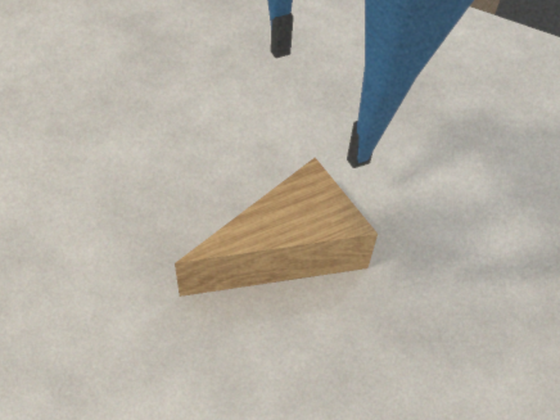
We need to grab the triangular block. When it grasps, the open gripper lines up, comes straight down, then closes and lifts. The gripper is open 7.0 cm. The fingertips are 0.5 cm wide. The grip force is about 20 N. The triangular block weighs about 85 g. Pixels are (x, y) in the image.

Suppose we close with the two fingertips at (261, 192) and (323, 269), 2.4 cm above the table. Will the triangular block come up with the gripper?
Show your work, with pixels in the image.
Way in: clear.
The fingers overlap it by 1.0 cm from their tips.
Width at the pads: 4.8 cm
Once gripped, the pads press on it about 15° from head-on.
Weight: about 85 g
Center of mass: (289, 234), 0.2 cm horizontally from the middle of where it's gripped
The pads can hold that.
Answer: Yes.
